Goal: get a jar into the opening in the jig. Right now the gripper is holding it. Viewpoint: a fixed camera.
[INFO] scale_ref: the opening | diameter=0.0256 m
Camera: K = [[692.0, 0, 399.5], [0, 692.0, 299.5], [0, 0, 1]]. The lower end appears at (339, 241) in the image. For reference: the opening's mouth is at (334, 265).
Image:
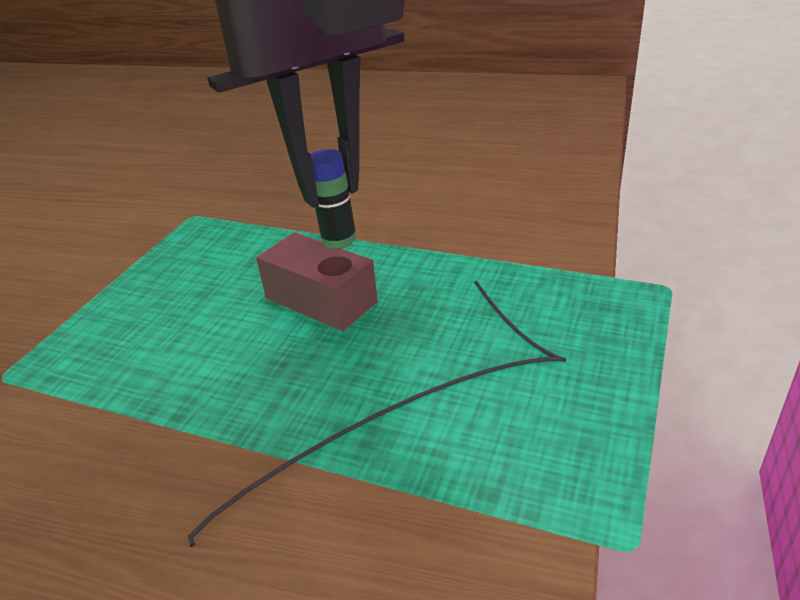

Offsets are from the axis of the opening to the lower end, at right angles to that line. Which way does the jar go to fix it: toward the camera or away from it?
Away from the camera, 9 mm.
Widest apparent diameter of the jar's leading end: 29 px
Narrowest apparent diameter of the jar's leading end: 15 px
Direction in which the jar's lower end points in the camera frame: [0.11, 0.80, 0.59]
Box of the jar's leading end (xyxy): [325, 233, 354, 249]
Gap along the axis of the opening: 26 mm

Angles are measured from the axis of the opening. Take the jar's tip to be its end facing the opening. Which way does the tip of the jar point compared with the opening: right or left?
Right

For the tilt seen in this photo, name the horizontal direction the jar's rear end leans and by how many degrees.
Left, 2°
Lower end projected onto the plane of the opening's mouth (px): (344, 271)
